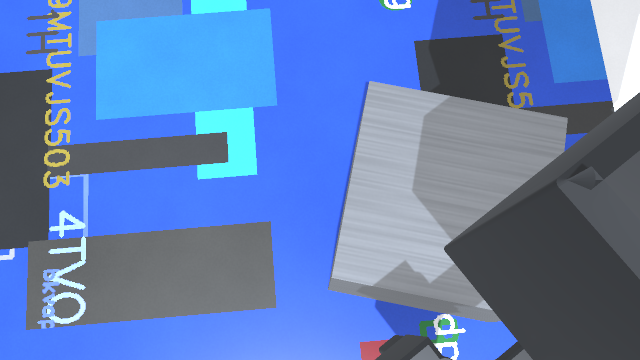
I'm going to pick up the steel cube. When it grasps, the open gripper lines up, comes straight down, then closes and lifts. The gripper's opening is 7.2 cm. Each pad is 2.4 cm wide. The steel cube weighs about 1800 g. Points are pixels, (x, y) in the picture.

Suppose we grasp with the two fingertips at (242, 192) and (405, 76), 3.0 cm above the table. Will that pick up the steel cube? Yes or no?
No
